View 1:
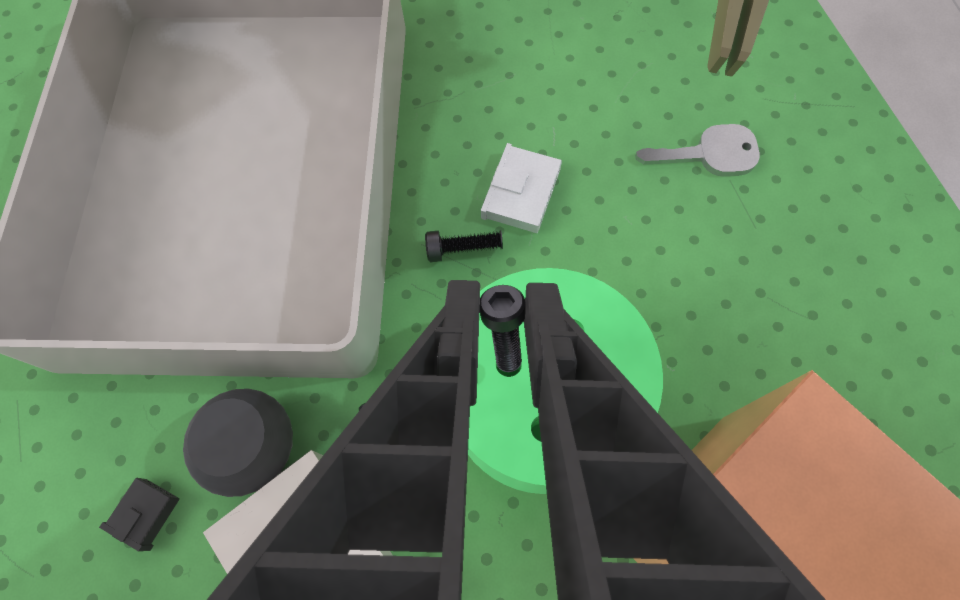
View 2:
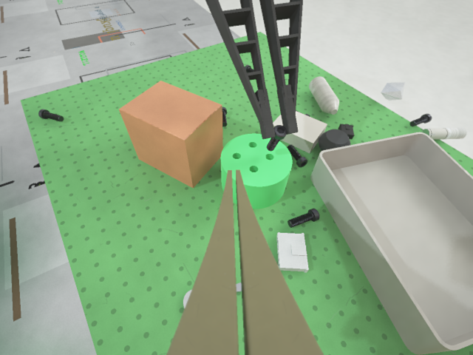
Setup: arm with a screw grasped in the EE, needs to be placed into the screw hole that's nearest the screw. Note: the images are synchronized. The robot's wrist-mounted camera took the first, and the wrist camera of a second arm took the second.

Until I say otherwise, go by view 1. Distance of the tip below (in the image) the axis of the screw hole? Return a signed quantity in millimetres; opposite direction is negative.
2
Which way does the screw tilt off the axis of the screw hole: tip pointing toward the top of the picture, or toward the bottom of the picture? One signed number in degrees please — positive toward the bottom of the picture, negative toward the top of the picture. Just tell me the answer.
17
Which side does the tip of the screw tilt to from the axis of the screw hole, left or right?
right
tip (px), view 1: (509, 361)
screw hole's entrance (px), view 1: (508, 363)
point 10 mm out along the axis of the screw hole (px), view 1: (509, 355)
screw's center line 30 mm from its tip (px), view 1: (501, 301)
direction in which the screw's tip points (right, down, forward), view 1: [0.10, 0.60, 0.79]
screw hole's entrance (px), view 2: (269, 156)
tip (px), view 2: (270, 147)
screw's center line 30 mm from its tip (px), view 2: (280, 130)
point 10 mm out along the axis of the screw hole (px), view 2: (270, 149)
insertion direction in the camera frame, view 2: [-0.03, 0.62, 0.78]
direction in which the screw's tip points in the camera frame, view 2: [-0.17, 0.39, 0.90]
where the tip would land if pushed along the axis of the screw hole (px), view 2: (268, 155)
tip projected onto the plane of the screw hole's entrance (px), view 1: (508, 370)
